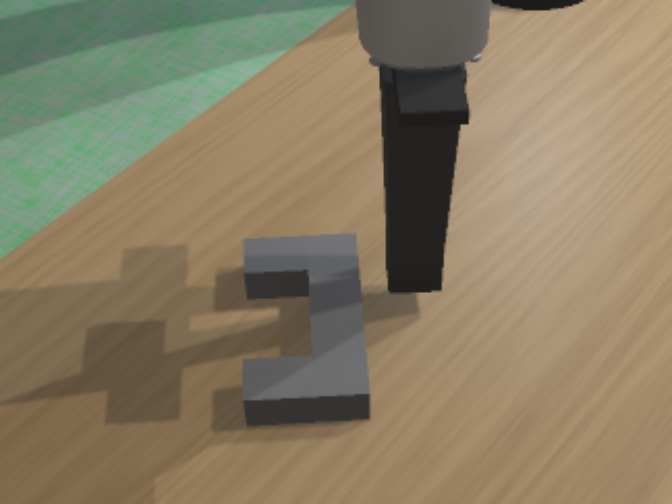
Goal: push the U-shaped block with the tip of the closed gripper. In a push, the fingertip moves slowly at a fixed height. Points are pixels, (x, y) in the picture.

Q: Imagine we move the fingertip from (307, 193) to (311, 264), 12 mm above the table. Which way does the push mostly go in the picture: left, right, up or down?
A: down

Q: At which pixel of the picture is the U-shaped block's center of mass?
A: (315, 324)

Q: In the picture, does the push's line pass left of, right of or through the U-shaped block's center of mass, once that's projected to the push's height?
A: Through it

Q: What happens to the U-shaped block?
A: It slides along with almost no turn.
